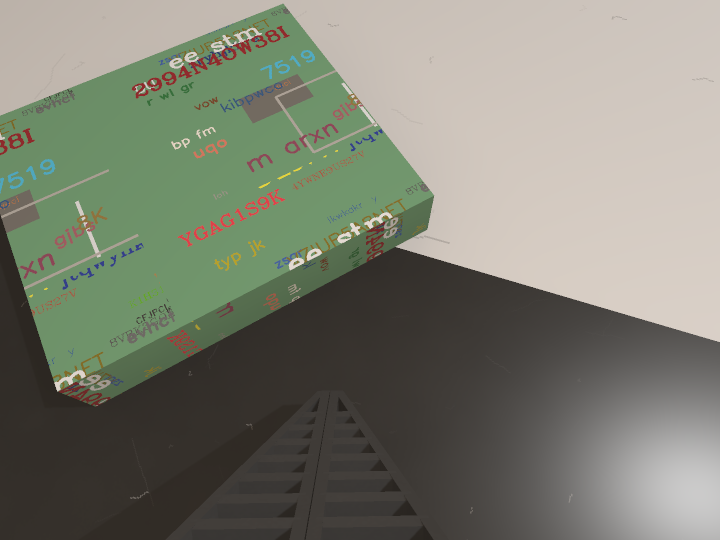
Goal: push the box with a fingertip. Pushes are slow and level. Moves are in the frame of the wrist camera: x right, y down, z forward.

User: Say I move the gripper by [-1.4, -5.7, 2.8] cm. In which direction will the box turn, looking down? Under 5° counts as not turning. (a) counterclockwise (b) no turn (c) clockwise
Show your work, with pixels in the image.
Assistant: The push goes from [331, 405] to [293, 208].
In the image, it goes mostly up.
The center of mass is at [201, 178]. Projected to the push's height, it's at [198, 170].
The push's line passes right of the center of mass.
Pushing up, right of the center of mass, turns it counterclockwise.
Answer: a
